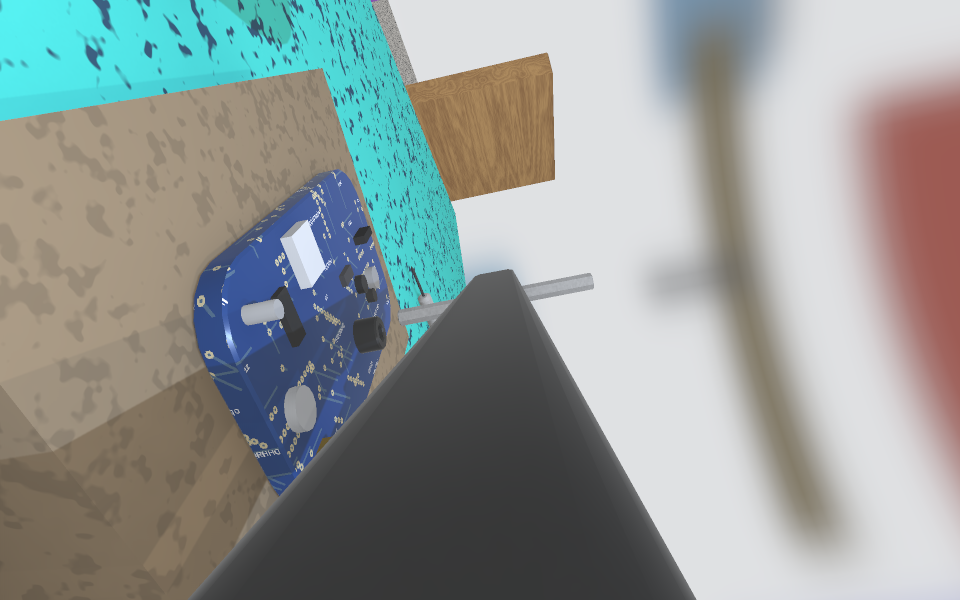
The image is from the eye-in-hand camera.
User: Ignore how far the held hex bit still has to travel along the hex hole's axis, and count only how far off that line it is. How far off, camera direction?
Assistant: 5.8 mm too close to the camera.
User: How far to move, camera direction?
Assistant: 5.8 mm away from the camera.
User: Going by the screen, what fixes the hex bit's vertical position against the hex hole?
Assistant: Bring it lower
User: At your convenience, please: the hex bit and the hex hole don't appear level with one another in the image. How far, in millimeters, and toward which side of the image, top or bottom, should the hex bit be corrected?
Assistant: Toward the bottom, 2.6 mm
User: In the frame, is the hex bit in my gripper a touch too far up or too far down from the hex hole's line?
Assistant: up
